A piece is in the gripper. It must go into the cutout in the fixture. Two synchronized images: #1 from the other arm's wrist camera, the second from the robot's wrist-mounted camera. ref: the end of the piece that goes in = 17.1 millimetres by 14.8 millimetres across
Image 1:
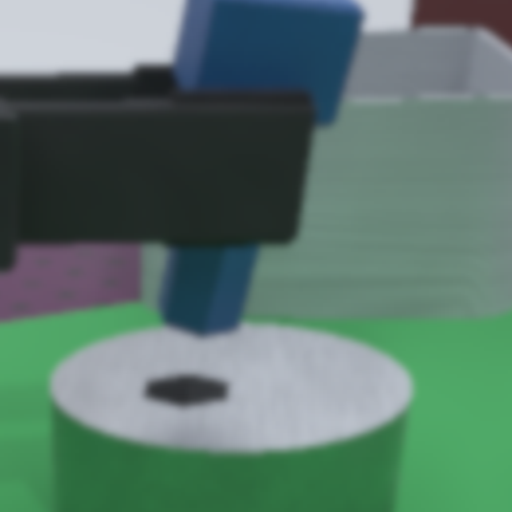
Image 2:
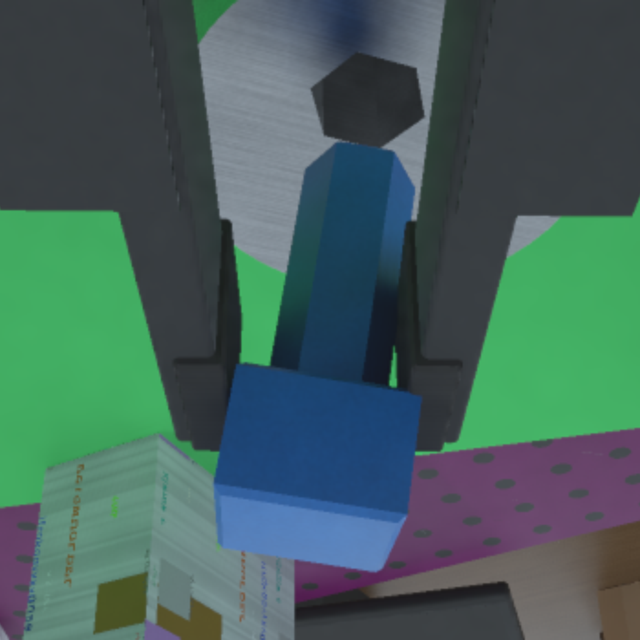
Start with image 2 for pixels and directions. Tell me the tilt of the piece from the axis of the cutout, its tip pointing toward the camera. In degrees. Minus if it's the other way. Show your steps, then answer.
If it were straight, the piece would be seen about 44° from end-on
It's seen about 52° from end-on
Its back end leans 52 - 44 = 8° away from the camera, so its tip points toward the camera
Answer: 8

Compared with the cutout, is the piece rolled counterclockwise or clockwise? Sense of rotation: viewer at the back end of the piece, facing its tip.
Counterclockwise

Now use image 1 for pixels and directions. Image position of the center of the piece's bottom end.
(196, 320)

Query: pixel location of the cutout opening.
(186, 389)

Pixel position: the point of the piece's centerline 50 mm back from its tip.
(262, 41)

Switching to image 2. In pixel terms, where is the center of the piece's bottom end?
(361, 173)

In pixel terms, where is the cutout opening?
(368, 103)

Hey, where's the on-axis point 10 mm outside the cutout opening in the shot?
(371, 147)

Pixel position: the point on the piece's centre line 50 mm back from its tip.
(314, 473)

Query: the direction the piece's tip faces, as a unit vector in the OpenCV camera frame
[0.13, -0.93, 0.35]

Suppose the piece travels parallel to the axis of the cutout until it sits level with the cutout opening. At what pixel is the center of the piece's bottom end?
(357, 107)

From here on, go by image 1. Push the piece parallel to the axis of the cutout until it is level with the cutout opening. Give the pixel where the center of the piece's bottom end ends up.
(193, 392)
